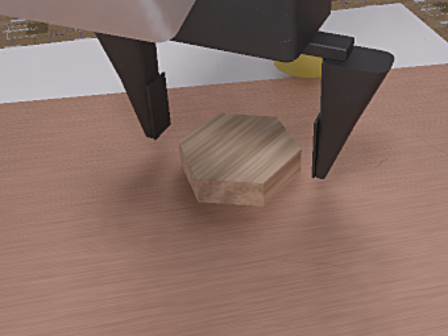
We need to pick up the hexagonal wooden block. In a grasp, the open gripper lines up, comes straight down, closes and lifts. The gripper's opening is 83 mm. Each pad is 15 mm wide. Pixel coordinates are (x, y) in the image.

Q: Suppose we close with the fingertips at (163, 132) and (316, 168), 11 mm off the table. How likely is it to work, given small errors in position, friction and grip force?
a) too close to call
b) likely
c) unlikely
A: b
